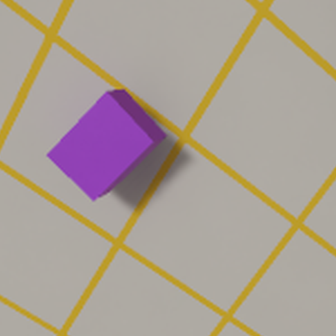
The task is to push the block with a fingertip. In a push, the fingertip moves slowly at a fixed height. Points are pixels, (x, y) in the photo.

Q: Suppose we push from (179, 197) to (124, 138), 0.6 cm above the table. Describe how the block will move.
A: It slides, and turns counterclockwise by about 40° (seen from above).
